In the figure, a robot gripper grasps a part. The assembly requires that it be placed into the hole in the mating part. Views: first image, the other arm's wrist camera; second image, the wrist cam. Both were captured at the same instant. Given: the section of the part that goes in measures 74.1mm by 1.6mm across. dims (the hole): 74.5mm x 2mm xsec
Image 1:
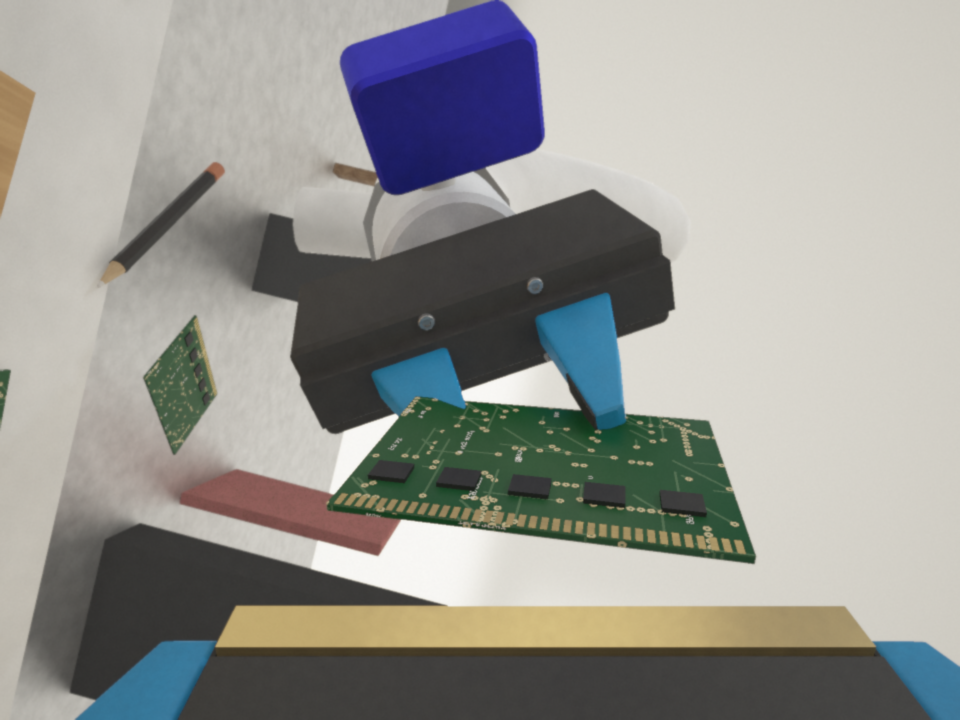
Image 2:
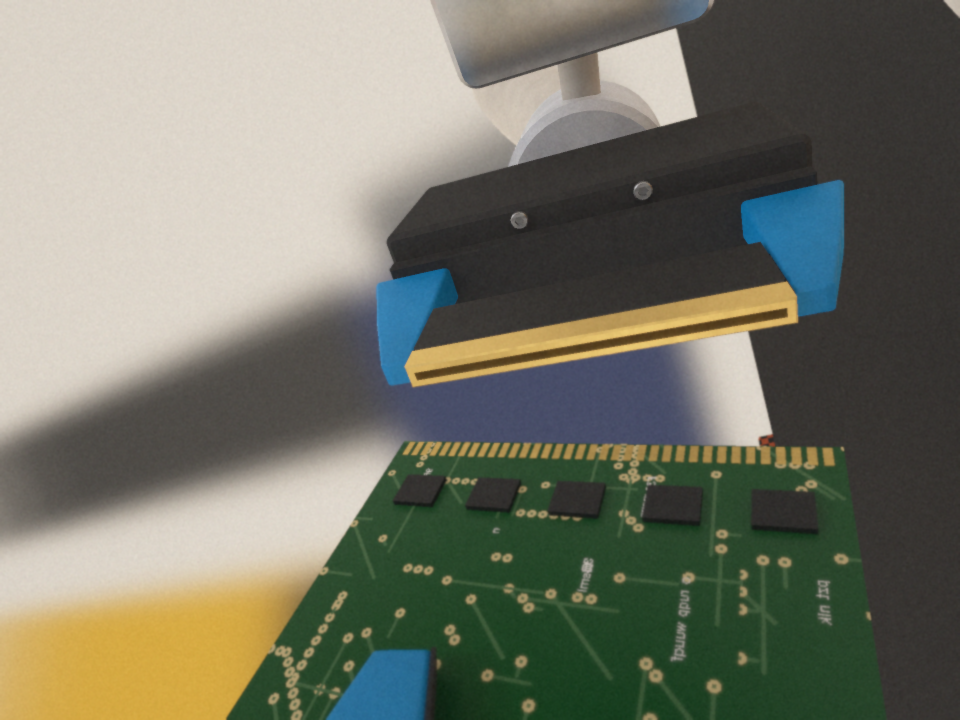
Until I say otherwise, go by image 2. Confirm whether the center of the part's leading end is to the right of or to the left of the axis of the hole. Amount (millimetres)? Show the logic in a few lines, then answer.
Leading end at (589,446), hole at (585,347)
Gap along the axis ≈ 25.1 mm
Pushed straight in, it lands at (590,368)
Its miss has a component of 4.6 px to the right
Scale that way ≈ 5.01 px/mm
Offset = 4.6 / 5.01 = 0.9 mm
=> Right, 0.9 mm
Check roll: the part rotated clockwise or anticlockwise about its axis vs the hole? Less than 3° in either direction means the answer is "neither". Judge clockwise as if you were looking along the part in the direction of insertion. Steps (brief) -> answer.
Across its leading end, its midline runs from (412,443) to (830,450)
Matched to the hole, that would run from (413,444) to (830,449)
So it's rolled about 0°
=> neither
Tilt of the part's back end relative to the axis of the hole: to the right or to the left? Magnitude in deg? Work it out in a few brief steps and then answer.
Leading end at (589,446)
30 mm back along its center line: (543,599)
If it were straight, that would be at (588,595)
The difference has a component of 45.8 px to the left
At about 7.76 px/mm, that's 45.8 / 7.76 = 5.9 mm
Its back end leans asin(5.9 / 30) = 11° that way, so its leading end points to the right
=> Left, 11°
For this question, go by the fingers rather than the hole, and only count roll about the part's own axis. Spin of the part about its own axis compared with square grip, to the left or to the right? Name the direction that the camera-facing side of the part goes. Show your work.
Across its leading end, its midline runs from (412,443) to (830,450)
Square in the fingers, that would run from (400,399) to (817,503)
So it's rolled about 18° to the left
=> Left
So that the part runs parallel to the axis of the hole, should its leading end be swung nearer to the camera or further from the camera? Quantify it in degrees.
Further, 5°
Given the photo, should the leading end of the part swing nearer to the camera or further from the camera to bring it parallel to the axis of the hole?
Further
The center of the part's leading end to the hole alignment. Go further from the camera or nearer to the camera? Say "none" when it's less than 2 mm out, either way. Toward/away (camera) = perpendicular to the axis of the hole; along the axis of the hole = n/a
Nearer
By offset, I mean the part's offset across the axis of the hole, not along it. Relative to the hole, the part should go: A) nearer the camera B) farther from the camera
A
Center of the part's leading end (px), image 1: (525,532)
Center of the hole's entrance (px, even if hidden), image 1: (539,620)
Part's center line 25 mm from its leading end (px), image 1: (542,463)
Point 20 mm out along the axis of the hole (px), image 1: (528,526)
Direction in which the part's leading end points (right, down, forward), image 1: [-0.21, 0.31, -0.93]
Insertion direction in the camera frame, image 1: [0.00, 0.36, -0.93]
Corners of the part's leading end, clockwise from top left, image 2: (411,440), (830,446), (830,454), (414,446)
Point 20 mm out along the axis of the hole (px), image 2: (584,405)
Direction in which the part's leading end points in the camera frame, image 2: [0.34, -0.57, 0.75]
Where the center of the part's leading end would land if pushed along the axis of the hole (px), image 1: (539,649)
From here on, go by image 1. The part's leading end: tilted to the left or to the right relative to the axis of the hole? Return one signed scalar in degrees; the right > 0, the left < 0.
-12
